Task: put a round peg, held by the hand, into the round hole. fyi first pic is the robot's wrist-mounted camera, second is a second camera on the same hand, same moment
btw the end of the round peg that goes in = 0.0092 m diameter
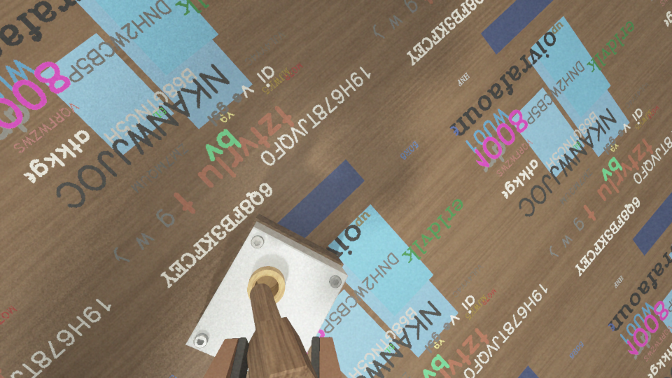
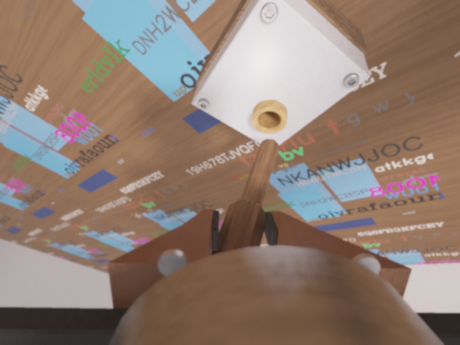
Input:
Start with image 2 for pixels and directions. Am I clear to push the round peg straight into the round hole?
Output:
Not yet. Tilt the round peg's rear end 10° to the right, pivoting on its leading end. Shift the round peg 2 mm to the left and 3 mm toward the viewer. Then slide it straight in.
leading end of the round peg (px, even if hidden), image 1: [260, 292]
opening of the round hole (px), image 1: [266, 288]
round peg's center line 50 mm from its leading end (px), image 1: [279, 363]
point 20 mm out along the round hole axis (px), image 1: [264, 307]
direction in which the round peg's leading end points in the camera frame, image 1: [-0.35, -0.01, 0.94]
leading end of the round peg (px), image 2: [270, 143]
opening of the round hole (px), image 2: [269, 121]
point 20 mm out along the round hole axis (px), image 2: [266, 150]
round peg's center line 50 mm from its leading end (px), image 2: [240, 234]
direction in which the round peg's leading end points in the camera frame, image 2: [0.32, -0.76, 0.56]
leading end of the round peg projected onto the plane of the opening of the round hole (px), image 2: [271, 126]
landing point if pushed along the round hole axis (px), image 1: [262, 282]

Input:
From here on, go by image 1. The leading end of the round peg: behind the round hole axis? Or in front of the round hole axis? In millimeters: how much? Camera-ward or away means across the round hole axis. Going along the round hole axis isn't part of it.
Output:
in front, 3 mm

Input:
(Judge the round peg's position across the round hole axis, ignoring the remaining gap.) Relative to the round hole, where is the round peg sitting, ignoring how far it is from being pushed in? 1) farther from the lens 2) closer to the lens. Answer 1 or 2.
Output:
2
